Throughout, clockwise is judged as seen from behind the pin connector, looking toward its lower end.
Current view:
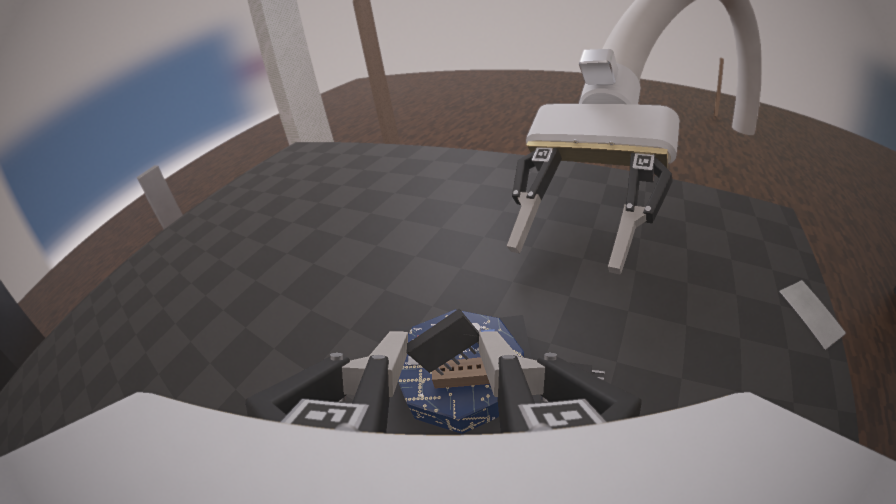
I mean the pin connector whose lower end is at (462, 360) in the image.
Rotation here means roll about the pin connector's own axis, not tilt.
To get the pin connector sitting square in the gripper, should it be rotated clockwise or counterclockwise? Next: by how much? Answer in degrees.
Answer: 19° clockwise
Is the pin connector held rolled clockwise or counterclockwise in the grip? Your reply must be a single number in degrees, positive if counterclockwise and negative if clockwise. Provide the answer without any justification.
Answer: 19
